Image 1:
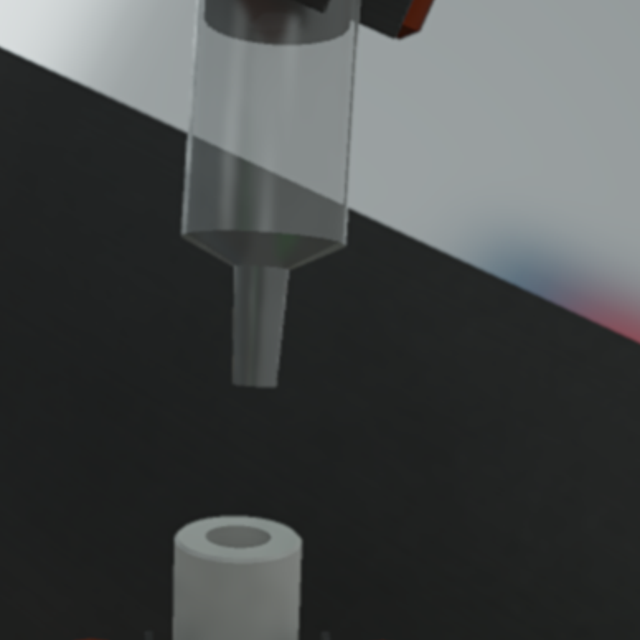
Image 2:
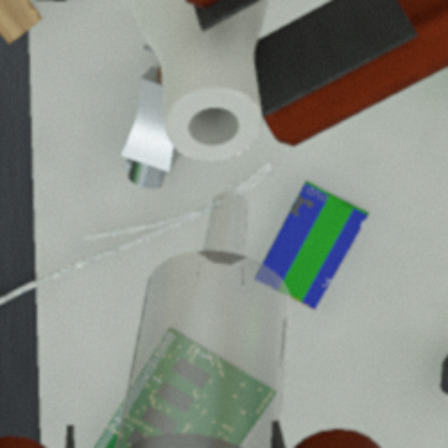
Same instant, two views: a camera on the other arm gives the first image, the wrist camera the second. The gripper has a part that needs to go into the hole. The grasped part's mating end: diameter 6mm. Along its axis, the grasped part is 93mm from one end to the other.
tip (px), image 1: (254,385)
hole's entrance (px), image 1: (238,536)
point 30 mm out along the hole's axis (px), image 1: (244,274)
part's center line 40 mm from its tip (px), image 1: (276,25)
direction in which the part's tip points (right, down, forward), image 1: [-0.06, 1.00, -0.02]
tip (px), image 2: (230,203)
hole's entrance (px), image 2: (213,126)
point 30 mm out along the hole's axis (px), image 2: (229,281)
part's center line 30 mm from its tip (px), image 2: (205,393)
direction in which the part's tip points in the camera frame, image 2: [0.12, -0.70, 0.71]
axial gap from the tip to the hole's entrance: 18 mm
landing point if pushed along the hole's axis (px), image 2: (221,116)
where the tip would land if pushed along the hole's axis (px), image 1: (249,542)

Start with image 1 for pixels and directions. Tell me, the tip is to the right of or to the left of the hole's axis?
right

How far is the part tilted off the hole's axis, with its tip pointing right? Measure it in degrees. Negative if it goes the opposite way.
-2

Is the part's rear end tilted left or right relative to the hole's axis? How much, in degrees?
right, 2°

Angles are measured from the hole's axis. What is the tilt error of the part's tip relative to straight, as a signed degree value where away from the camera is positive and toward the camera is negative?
-10°

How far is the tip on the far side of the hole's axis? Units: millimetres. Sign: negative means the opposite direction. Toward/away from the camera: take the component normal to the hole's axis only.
-2

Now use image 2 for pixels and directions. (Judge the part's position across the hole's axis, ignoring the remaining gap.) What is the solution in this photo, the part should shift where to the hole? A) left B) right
A
